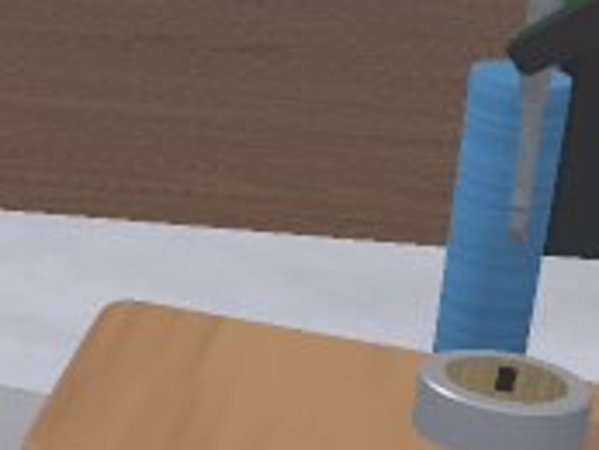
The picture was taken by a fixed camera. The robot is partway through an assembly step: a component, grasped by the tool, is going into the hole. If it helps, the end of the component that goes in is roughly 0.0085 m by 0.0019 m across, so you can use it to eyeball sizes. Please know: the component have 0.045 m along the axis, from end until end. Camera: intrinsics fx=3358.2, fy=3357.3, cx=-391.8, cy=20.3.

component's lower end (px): (516, 241)
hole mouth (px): (506, 379)
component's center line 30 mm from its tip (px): (544, 19)
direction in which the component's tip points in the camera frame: [-0.03, 0.94, 0.33]
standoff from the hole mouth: 7.6 mm
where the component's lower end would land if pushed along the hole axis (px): (507, 298)
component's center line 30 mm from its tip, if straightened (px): (551, 14)
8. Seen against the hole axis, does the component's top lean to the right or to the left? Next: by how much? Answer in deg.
left, 1 degree
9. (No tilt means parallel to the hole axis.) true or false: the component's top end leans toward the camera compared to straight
true
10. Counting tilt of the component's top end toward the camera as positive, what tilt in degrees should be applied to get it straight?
-4°
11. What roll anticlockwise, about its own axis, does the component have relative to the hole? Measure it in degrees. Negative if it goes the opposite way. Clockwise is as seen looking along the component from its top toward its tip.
-1
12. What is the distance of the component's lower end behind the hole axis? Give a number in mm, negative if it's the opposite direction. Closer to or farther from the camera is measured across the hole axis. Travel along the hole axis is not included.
30.2
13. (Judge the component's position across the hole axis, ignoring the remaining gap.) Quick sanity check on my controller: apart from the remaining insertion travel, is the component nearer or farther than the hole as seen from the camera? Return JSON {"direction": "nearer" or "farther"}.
{"direction": "farther"}
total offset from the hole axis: 30.3 mm
